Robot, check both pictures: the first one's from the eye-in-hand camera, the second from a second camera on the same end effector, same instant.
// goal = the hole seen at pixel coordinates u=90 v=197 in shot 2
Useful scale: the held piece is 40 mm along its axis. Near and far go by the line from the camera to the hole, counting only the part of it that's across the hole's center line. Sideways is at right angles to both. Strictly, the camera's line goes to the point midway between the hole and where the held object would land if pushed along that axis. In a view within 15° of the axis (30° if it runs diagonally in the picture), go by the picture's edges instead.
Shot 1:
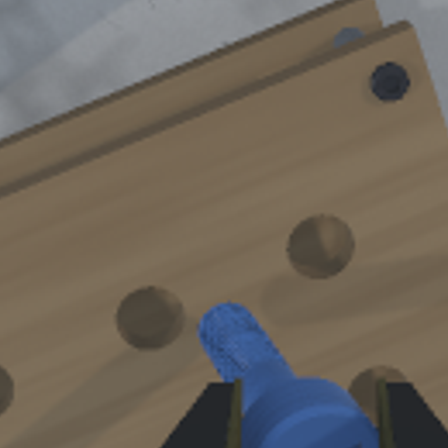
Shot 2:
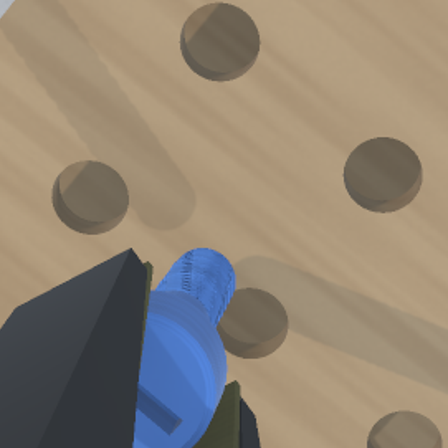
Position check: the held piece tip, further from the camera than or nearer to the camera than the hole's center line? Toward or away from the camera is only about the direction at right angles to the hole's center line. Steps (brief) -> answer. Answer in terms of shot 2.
Shot 2: tip at (203, 278), hole at (90, 197)
Shot 1: tip at (225, 328), hole at (320, 247)
Let g be the gap along the axis, d the offset away from shot 2's camera, and s the offset to the right in shot 2
s ≈ 16.4 mm
In shot 2 it looks 1.8 mm out along the axis: 0.35 g + 0.93 d - 0.12 s = 1.8
In shot 1 it looks 2.9 mm out along the axis: 0.41 g - 0.9 d + 0.14 s = 2.9
Solving: g = 5.7 mm, d = 1.9 mm
Final answer: Further

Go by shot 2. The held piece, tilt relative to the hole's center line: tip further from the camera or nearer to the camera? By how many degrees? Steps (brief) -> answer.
If it were straight, the held piece would be seen about 22° from end-on
It's seen about 18° from end-on
Its rear end leans 22 - 18 = 4° nearer to the camera, so its tip points further from the camera
Final answer: Further, 4 degrees
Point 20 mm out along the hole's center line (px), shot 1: (354, 304)
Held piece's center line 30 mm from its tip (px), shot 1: (293, 429)
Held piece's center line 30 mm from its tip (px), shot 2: (154, 358)
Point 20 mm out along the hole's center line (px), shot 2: (58, 253)
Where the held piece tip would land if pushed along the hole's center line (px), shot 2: (208, 261)
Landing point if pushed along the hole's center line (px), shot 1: (219, 311)

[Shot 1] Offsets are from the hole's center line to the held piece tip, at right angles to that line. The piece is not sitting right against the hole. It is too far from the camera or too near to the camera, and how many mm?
Too far from the camera, by 2.3 mm.

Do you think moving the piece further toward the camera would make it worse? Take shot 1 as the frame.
No
